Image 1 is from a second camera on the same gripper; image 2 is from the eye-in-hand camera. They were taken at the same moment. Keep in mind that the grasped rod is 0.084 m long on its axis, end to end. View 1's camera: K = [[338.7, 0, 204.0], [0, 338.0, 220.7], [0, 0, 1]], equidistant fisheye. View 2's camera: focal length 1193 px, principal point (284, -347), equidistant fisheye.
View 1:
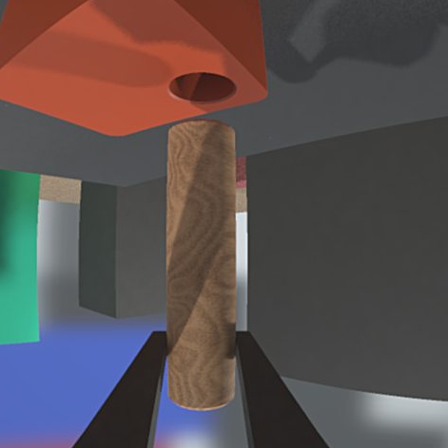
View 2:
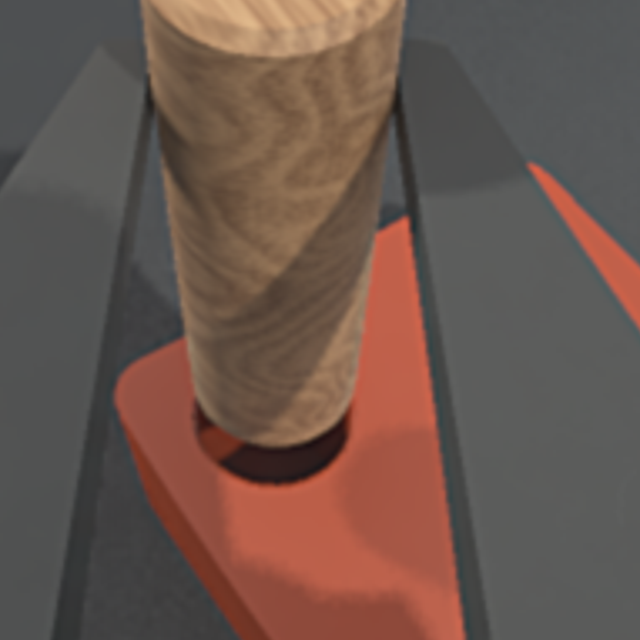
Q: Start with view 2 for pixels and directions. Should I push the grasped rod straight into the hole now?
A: Yes. It's lined up and straight, so push it straight in.
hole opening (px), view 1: (201, 89)
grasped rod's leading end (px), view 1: (201, 129)
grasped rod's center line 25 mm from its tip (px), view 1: (201, 208)
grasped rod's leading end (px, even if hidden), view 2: (274, 377)
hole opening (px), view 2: (274, 415)
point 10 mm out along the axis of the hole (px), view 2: (274, 389)
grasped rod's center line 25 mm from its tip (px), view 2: (274, 294)
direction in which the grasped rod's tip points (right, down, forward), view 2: [-0.01, 0.84, 0.53]
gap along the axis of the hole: 14 mm
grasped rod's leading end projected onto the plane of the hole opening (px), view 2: (274, 413)
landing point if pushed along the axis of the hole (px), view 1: (201, 89)
